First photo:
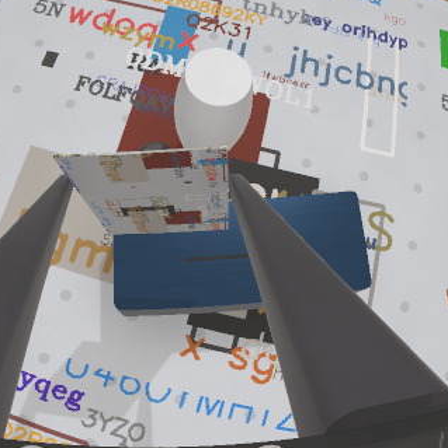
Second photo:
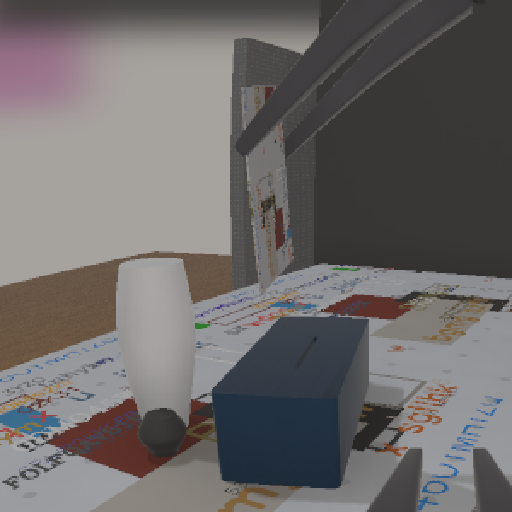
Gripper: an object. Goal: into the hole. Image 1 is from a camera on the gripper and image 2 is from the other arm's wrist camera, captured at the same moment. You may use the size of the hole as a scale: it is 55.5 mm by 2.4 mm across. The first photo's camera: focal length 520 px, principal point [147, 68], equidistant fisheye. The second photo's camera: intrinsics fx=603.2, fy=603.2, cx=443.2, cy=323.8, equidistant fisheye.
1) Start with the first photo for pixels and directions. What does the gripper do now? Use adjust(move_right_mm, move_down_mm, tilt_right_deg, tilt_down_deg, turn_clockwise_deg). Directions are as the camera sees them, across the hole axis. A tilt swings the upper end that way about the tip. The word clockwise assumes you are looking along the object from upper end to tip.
adjust(38.1, 3.5, 7, 3, -2)
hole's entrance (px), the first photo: [237, 256]
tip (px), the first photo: [168, 231]
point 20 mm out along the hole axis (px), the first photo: [243, 249]
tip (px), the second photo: [278, 275]
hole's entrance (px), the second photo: [306, 351]
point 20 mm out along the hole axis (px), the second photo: [305, 315]
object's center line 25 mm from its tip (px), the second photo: [272, 222]
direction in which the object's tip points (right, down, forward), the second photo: [0.02, 0.93, 0.37]
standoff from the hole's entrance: 47.8 mm
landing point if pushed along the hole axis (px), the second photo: [281, 374]
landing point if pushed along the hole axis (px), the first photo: [166, 252]
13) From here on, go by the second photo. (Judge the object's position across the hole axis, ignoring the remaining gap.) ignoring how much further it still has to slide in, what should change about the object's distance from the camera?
make it farther
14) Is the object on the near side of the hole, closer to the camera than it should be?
Yes
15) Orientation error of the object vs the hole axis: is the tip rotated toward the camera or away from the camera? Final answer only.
away
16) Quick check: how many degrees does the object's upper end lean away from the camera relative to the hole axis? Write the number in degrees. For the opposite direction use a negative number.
-6
